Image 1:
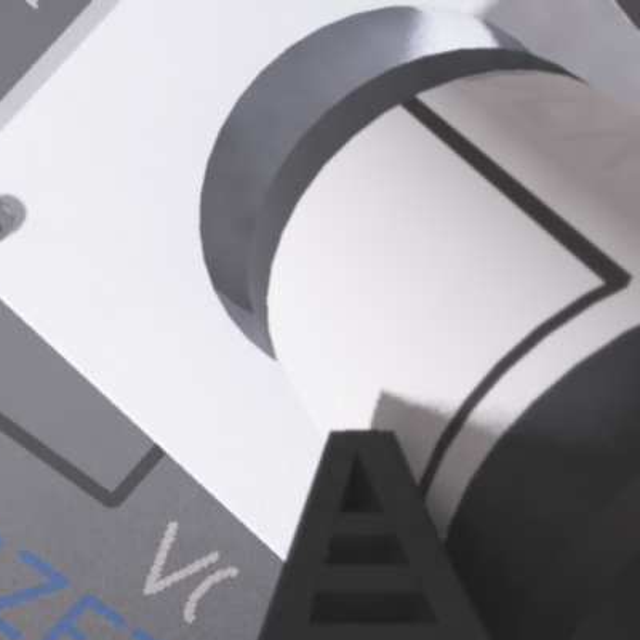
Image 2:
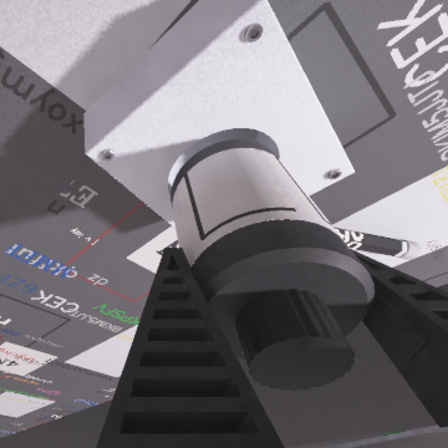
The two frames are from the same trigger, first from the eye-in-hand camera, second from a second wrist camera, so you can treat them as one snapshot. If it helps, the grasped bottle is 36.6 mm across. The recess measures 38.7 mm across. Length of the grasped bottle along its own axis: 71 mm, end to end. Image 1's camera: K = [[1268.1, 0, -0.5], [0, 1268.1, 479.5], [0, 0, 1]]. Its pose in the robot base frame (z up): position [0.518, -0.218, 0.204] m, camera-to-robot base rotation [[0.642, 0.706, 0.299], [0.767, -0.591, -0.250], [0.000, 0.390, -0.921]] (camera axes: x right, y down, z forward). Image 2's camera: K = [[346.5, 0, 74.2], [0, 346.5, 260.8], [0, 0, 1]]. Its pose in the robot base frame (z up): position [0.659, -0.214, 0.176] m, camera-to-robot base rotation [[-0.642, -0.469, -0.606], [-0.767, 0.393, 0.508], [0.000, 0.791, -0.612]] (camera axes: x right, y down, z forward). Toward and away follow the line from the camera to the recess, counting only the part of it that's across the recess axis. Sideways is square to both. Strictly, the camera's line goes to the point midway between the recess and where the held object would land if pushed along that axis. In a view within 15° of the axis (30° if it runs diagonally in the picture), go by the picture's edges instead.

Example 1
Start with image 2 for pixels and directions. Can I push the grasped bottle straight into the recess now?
No. Swing the grasped bottle's back end 14° away from the camera, pivoting on its leading end. Move the grasped bottle 0.8 mm right and 1.7 mm away from the camera. Then guide it straight in.
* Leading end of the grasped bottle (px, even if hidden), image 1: (427,233)
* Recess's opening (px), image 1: (388,206)
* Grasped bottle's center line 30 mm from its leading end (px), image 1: (580,391)
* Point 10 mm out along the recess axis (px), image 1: (418,227)
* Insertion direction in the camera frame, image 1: [0.00, -0.39, 0.92]
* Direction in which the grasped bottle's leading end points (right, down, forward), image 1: [-0.12, -0.57, 0.81]
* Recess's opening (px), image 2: (221,176)
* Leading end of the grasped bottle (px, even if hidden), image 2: (224,188)
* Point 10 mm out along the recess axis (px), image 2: (229,194)
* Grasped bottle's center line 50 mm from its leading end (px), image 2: (267,289)
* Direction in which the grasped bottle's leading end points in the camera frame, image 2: [0.12, -0.64, 0.76]
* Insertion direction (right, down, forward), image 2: [0.00, -0.79, 0.61]
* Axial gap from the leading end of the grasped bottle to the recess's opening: 8.1 mm
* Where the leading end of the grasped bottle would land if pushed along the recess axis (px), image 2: (218,174)
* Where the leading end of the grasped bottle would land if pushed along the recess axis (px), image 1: (402,216)
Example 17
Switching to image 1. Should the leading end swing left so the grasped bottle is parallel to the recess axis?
No
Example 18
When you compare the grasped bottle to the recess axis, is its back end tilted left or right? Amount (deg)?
Right, 7°
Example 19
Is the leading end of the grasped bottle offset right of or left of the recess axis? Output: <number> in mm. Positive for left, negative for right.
-1.6
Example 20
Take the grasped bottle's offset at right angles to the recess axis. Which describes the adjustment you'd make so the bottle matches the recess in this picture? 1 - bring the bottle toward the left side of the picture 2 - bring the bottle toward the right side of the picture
1
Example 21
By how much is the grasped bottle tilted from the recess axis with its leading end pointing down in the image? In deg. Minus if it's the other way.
-12
